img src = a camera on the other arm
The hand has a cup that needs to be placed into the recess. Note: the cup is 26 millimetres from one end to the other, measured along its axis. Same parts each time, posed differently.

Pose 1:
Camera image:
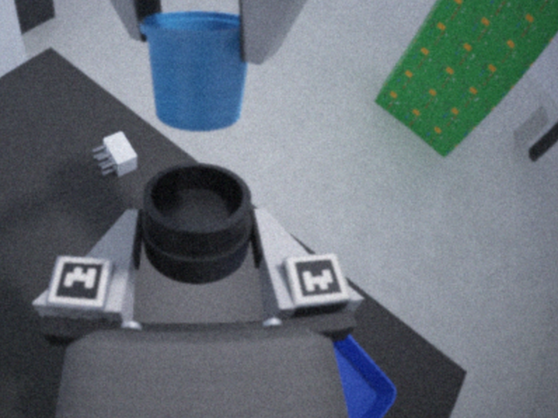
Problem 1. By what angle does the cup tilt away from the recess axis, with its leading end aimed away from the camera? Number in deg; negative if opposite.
0

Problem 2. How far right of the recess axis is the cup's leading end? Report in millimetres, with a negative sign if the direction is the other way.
0

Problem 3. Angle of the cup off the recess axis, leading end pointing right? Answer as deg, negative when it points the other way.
0
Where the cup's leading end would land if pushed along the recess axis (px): (197, 192)

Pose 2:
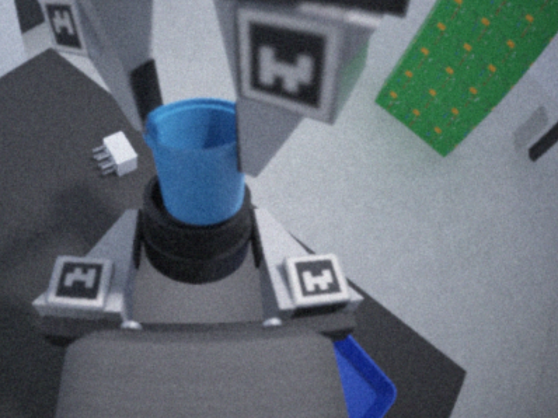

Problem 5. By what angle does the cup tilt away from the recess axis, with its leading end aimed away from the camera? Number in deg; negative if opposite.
1

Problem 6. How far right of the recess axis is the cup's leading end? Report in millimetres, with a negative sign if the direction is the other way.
2

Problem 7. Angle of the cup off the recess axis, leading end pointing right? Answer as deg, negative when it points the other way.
4
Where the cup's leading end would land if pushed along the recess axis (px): (203, 205)

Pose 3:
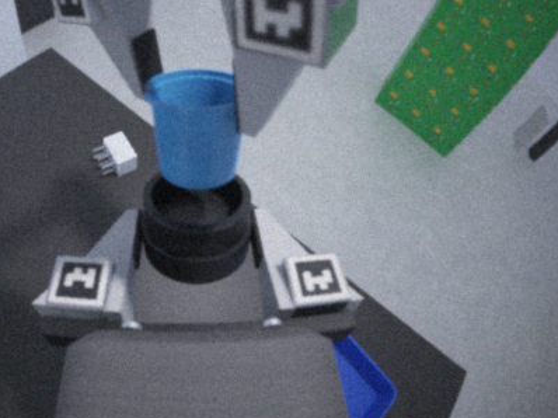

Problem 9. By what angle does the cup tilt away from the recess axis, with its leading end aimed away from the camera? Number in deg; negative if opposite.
0

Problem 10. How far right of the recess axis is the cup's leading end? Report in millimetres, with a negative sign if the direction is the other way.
0

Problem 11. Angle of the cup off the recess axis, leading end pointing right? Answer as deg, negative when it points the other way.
0
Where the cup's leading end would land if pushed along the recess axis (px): (197, 192)

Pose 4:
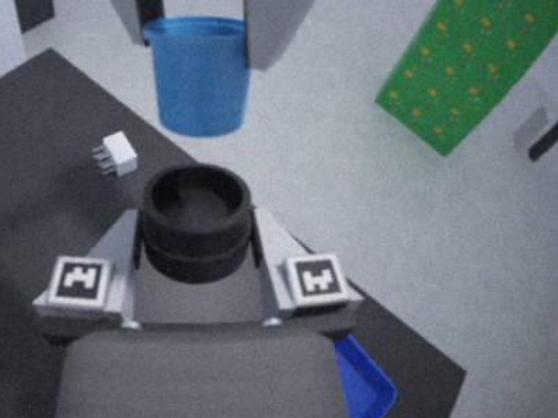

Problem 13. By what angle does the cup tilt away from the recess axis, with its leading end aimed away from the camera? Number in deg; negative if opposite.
0

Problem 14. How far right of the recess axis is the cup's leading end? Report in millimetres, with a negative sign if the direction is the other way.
1

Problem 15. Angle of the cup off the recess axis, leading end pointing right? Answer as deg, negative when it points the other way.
0
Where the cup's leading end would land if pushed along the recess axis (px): (200, 194)

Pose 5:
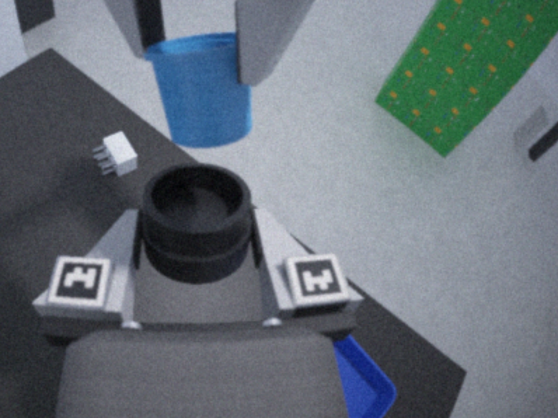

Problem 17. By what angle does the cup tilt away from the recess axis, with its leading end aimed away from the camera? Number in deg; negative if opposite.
-5

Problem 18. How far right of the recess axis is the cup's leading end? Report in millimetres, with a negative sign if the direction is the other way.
4

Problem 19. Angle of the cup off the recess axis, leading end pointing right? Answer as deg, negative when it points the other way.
9
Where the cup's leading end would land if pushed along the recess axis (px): (208, 191)
